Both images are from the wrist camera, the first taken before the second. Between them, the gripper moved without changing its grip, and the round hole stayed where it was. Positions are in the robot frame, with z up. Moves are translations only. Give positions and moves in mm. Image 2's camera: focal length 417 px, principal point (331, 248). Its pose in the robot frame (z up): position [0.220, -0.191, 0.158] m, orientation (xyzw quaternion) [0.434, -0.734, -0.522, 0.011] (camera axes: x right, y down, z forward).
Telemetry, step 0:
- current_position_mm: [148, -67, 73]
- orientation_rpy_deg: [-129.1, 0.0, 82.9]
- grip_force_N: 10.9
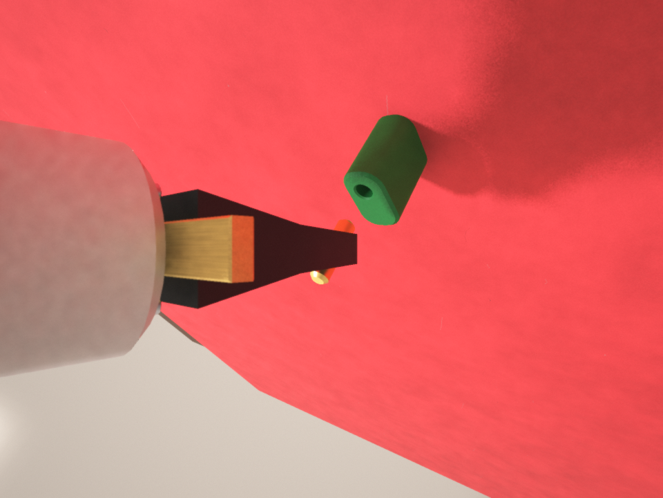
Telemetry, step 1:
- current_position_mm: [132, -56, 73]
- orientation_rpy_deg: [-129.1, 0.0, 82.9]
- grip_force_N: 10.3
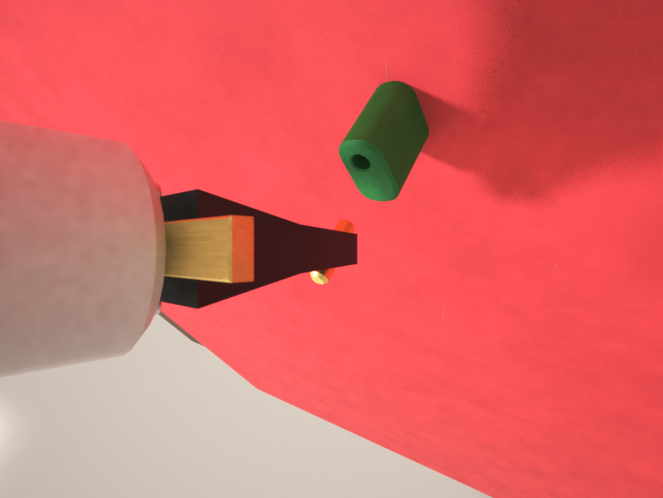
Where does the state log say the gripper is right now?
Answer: [132, -56, 73]
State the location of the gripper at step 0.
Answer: [148, -67, 73]
